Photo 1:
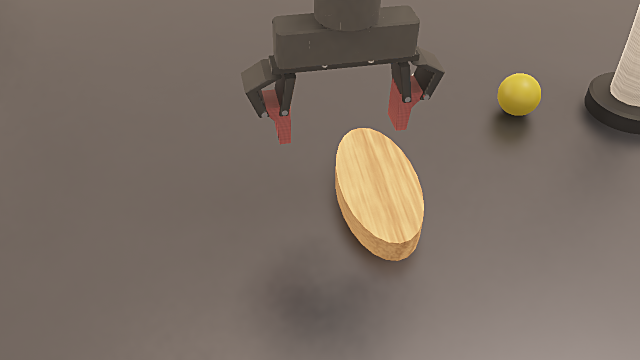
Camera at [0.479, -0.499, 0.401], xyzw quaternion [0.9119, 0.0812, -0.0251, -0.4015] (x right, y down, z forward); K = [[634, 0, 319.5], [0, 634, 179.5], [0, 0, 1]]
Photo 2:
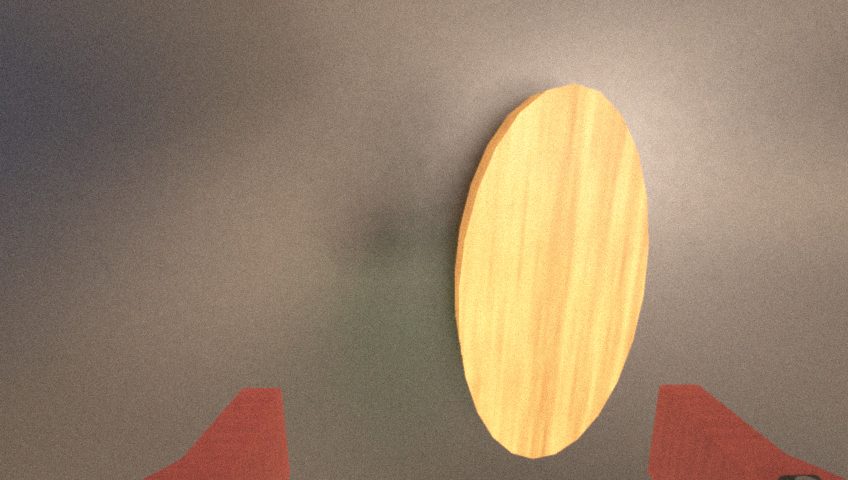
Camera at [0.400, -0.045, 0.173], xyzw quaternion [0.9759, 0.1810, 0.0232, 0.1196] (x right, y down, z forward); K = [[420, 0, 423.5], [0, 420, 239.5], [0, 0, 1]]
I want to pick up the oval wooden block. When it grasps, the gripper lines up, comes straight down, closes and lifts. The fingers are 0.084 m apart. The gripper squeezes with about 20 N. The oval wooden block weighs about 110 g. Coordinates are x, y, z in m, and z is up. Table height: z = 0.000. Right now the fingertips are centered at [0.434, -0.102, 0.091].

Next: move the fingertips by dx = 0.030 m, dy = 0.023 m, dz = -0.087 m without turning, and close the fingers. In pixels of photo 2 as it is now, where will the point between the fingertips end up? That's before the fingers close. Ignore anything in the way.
[533, 268]

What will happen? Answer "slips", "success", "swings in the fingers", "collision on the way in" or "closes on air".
success

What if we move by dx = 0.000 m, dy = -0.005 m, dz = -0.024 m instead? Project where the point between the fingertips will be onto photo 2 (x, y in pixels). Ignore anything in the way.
[453, 387]

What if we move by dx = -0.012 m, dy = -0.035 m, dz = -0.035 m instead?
[382, 432]

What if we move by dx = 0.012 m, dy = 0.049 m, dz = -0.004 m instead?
[606, 254]

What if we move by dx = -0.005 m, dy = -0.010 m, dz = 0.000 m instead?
[434, 460]
